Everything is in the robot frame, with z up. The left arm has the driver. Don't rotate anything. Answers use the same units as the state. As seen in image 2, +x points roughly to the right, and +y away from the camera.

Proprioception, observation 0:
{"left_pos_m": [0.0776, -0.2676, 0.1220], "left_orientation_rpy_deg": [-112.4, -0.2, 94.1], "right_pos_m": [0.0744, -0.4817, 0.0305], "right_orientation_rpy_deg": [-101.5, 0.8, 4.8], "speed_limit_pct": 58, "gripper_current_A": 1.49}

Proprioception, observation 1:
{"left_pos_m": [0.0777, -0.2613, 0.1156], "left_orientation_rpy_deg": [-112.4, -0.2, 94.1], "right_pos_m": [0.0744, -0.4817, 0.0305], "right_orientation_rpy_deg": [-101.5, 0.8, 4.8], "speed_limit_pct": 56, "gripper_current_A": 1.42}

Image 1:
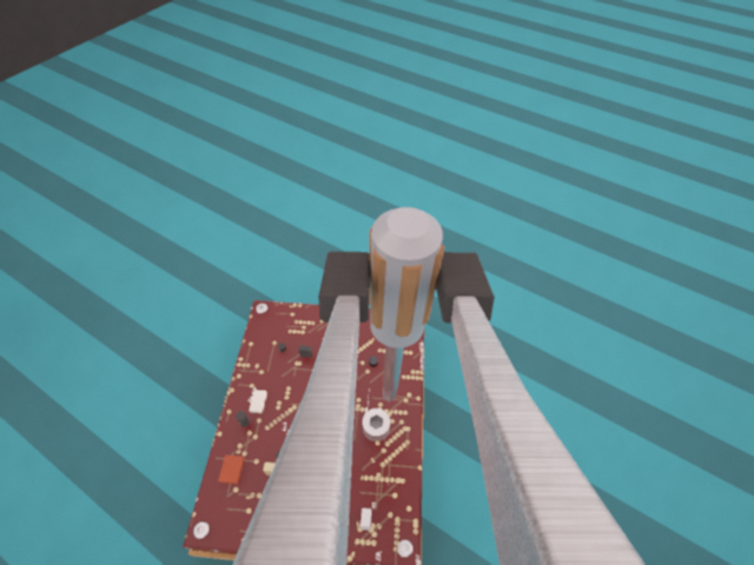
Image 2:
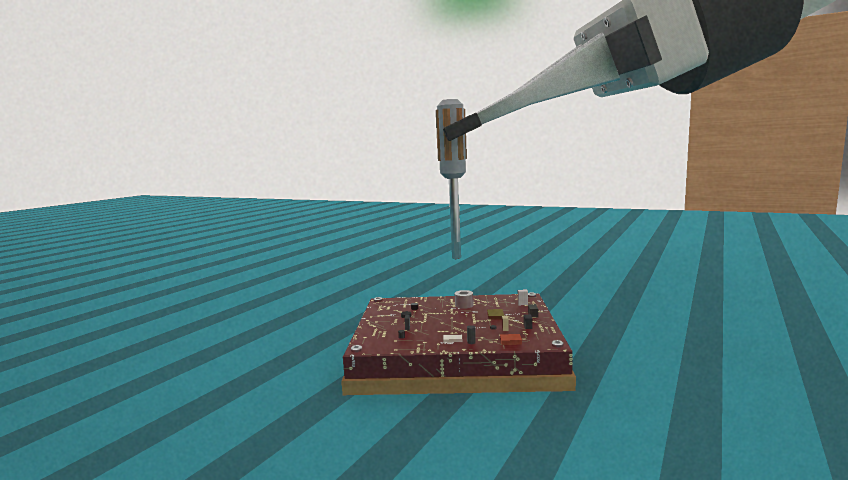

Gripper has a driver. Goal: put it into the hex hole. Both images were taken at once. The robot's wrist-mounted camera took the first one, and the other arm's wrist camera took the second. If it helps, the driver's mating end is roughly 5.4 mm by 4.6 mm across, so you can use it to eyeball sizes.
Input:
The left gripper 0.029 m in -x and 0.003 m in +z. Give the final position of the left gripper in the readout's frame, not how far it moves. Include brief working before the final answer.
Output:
Now at [0.0777, -0.2613, 0.1156]
Move by [-0.0290, 0.0000, 0.0030]
x: 0.0777 - 0.0290 = 0.0487
y: -0.2613 + 0.0000 = -0.2613
z: 0.1156 + 0.0030 = 0.1186
Answer: [0.0487, -0.2613, 0.1186]

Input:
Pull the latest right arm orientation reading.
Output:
[-101.5, 0.8, 4.8]
